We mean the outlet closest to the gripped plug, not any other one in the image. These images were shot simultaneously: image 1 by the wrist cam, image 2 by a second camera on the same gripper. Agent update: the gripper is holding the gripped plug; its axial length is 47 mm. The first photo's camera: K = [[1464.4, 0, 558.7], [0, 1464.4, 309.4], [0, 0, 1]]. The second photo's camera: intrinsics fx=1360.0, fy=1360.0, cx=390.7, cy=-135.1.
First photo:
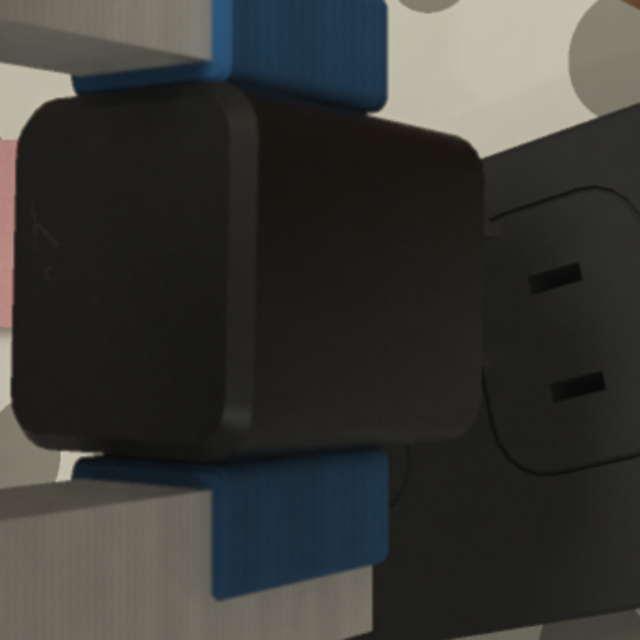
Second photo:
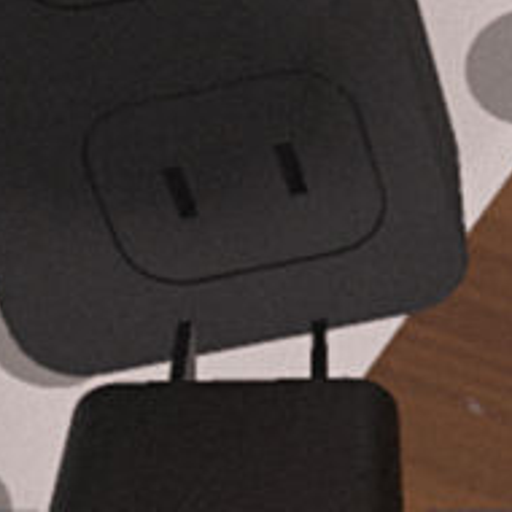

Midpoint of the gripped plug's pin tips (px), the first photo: x=478, y=295
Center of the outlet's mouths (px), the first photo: x=566, y=332
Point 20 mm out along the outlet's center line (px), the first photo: x=470, y=333
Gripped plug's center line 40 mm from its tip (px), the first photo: x=188, y=276
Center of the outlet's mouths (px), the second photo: x=235, y=181
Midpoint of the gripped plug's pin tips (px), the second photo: x=254, y=343
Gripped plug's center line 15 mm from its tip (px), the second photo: x=242, y=467
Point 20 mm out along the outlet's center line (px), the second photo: x=215, y=307
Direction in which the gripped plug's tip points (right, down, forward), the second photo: [-0.03, -0.38, 0.92]
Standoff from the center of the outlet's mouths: 22.3 mm
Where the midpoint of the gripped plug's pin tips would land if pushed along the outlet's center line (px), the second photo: x=271, y=198
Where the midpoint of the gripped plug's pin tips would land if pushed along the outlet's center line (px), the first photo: x=584, y=298
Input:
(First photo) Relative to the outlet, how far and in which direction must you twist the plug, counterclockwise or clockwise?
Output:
Twist it 14° counterclockwise.
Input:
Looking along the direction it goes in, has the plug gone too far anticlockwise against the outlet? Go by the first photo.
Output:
No
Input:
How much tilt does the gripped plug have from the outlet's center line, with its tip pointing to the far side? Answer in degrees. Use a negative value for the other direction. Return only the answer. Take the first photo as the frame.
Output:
-1
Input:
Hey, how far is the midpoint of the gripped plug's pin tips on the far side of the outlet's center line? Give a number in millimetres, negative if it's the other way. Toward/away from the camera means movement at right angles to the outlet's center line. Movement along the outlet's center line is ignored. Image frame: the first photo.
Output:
-2.4
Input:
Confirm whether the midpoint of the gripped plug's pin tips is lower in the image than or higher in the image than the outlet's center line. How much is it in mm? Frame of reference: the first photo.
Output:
Higher, 3.9 mm
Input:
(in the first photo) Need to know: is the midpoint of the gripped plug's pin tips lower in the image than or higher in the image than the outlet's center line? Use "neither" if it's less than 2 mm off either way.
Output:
Higher
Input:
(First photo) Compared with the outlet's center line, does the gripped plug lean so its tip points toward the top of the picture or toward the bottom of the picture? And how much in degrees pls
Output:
Down, 1°
